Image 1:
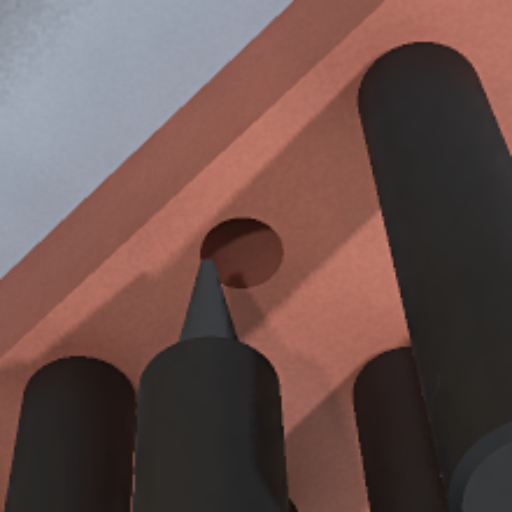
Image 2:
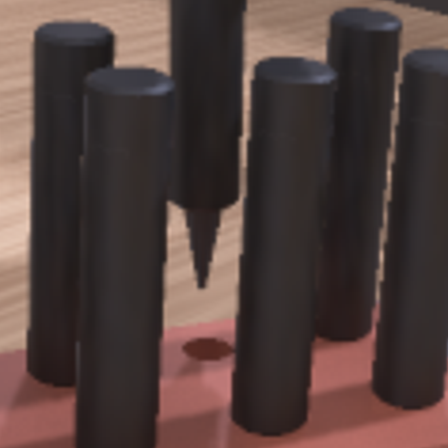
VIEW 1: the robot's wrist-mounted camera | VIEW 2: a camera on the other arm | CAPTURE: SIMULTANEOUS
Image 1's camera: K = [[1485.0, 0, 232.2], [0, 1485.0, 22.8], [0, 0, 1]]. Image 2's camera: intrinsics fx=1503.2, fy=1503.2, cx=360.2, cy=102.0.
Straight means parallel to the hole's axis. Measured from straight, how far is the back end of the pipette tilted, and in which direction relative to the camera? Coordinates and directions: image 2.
4.4°, toward the camera
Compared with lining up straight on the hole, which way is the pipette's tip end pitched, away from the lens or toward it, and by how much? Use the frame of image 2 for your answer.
Away from the lens, 4.4°
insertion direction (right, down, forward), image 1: [-0.03, -0.40, 0.92]
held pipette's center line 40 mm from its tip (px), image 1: (211, 510)
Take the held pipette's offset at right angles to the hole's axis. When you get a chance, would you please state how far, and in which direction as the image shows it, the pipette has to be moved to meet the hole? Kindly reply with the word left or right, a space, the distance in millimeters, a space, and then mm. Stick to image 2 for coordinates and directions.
right 2.2 mm
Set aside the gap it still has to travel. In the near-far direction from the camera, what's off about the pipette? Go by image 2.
It's too far from the camera.
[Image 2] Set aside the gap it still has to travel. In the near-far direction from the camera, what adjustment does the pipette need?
Move it nearer the camera.
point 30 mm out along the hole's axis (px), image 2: (215, 222)
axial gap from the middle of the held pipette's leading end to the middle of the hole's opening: 11.5 mm
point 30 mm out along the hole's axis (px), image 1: (250, 395)
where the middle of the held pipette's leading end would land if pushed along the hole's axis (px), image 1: (206, 217)
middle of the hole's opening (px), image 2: (208, 349)
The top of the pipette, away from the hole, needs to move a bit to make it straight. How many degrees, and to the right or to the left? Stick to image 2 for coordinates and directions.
1.9° to the right
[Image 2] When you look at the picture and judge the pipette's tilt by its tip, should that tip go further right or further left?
The tip should go further left.
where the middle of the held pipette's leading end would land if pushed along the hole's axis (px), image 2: (199, 334)
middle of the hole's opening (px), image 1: (241, 253)
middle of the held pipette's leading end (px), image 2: (201, 287)
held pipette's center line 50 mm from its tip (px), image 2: (206, 77)
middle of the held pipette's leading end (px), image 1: (207, 265)
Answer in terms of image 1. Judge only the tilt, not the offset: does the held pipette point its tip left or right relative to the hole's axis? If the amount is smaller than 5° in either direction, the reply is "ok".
ok
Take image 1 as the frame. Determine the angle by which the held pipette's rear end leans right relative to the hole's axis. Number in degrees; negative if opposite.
-0.2
